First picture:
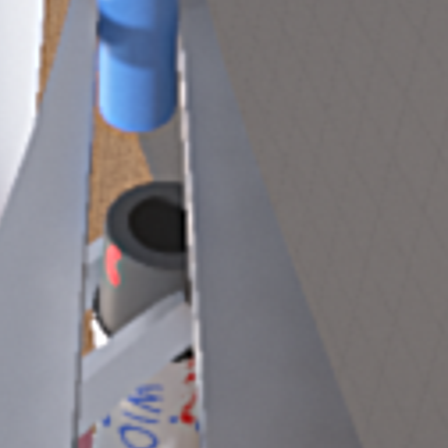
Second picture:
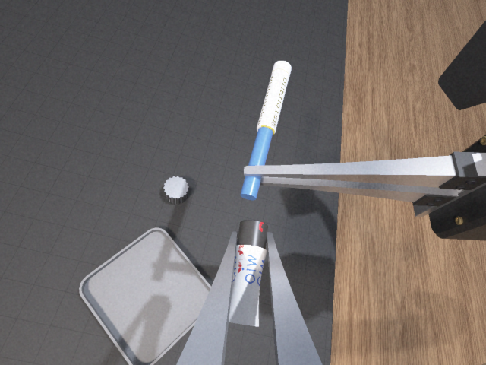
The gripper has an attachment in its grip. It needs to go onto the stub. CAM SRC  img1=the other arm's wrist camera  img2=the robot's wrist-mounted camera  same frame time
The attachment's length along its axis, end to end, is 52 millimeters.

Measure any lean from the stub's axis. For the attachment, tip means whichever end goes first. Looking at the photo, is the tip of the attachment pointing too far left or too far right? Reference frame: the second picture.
It's pointing too far left.
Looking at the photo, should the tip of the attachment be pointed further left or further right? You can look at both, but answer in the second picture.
It should be pointed further right.
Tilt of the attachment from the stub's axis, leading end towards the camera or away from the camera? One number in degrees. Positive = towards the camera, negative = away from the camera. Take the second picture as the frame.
-4
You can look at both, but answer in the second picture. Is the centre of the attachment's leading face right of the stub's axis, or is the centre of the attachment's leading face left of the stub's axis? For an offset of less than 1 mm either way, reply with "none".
right
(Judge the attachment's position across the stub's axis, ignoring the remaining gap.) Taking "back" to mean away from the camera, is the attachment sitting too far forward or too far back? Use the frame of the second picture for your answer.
too far back
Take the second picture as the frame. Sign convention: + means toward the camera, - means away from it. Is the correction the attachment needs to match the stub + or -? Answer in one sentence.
The correction is +.
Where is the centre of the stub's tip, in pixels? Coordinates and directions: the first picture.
[138, 103]
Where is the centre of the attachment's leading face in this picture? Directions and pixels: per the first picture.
[168, 223]
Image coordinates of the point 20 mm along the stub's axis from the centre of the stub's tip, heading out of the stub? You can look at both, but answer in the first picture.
[138, 212]
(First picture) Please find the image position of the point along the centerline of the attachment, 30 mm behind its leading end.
[153, 391]
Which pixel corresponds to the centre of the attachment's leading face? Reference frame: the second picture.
[253, 224]
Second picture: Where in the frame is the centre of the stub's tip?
[248, 197]
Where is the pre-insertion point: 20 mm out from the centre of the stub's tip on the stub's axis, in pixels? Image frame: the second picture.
[239, 229]
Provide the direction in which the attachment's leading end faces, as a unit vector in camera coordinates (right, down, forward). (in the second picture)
[0.14, -0.90, 0.42]
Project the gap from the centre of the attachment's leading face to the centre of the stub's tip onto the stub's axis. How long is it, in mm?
14 mm
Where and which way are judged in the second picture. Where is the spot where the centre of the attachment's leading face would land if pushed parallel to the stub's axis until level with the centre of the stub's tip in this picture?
[259, 201]
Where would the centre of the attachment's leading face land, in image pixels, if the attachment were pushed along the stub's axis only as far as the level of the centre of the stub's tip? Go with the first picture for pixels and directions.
[169, 144]
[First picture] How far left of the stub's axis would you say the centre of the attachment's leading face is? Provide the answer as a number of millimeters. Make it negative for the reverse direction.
-4
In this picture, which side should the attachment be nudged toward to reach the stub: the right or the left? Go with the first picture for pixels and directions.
It should be nudged toward the left.
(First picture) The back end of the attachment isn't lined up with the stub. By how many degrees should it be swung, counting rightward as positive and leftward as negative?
+3°
